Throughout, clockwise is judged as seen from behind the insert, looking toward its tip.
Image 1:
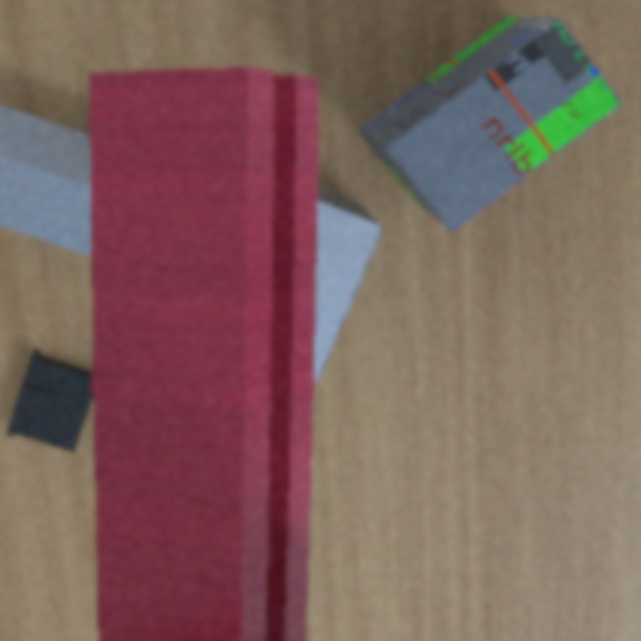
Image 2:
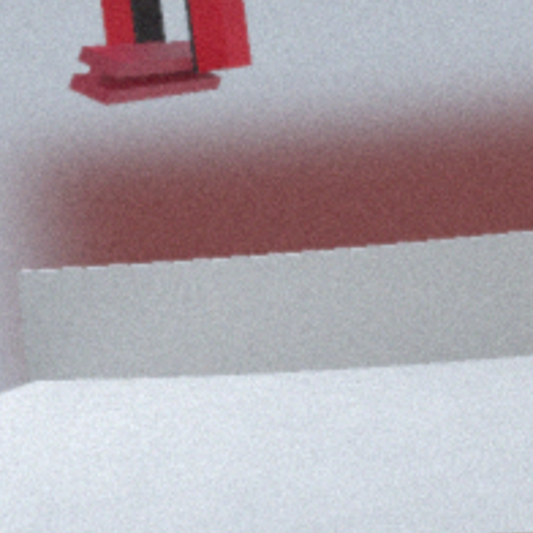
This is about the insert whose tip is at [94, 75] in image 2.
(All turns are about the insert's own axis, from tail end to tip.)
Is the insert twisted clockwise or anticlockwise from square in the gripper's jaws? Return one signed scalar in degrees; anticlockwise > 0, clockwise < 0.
28
